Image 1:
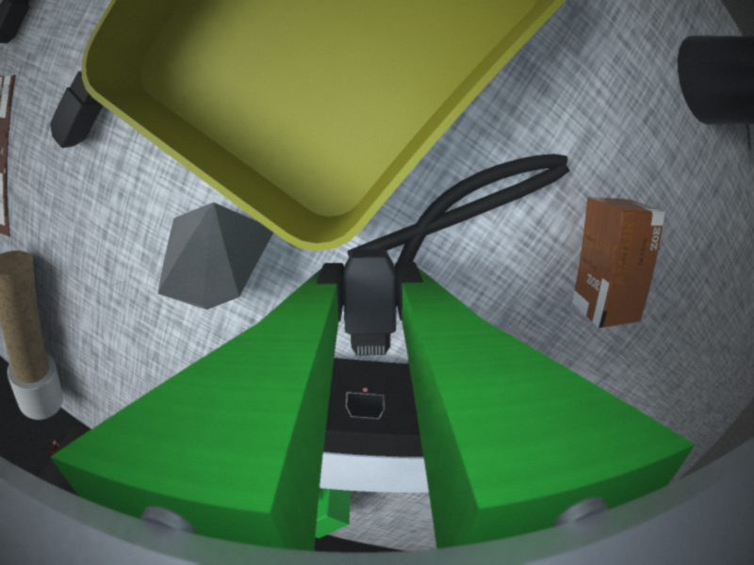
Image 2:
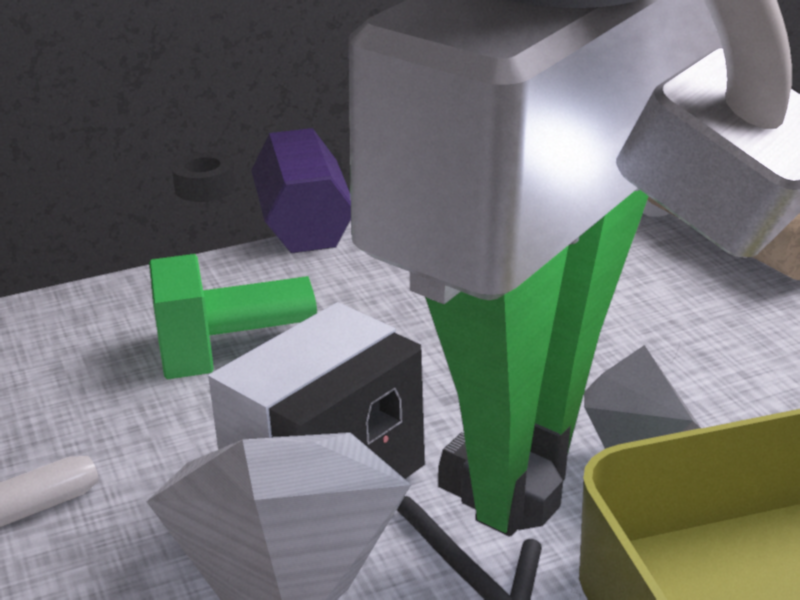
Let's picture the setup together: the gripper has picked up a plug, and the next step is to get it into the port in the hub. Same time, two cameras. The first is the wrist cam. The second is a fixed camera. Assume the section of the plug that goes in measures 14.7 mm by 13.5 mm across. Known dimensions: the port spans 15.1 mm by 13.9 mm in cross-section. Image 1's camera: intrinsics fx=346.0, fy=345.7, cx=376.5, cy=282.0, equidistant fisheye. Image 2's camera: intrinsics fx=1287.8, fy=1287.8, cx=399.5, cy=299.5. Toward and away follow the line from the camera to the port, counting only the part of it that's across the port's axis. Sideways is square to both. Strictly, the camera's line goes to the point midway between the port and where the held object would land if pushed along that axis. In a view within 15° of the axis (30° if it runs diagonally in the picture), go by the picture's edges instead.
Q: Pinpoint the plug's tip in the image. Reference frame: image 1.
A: (370, 345)
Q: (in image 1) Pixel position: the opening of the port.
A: (365, 405)
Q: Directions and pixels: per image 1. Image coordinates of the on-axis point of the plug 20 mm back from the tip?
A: (369, 297)
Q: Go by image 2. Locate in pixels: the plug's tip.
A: (450, 457)
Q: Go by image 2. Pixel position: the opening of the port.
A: (383, 414)
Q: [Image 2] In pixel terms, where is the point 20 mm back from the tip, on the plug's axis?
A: (506, 482)
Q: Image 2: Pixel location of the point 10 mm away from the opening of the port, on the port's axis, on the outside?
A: (407, 426)
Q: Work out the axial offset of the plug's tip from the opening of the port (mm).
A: 27.5
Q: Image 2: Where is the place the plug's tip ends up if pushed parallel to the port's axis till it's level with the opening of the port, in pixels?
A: (385, 423)
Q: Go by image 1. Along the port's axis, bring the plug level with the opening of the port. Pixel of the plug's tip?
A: (363, 398)
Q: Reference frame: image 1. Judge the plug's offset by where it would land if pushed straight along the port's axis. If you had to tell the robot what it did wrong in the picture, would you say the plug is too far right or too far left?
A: I'd say it's too far left.
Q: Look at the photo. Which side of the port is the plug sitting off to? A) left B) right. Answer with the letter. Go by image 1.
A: A
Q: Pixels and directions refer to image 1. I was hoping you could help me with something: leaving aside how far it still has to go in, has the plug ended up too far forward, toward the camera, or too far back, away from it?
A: back
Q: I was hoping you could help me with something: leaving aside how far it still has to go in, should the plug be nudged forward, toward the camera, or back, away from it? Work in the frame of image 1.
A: forward
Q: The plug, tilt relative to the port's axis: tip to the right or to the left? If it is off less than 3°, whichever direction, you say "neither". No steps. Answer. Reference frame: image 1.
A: right
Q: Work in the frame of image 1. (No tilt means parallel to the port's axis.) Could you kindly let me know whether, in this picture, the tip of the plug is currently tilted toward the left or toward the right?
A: The tip is tilted toward the right.
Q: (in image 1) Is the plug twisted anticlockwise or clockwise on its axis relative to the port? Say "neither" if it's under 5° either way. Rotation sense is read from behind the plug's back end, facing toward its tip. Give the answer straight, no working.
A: neither
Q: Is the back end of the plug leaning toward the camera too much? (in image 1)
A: No
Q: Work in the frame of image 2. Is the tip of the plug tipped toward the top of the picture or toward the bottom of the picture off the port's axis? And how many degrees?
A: 2.7° down
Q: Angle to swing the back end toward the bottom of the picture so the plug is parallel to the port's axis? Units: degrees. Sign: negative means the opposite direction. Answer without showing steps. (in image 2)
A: 2.7
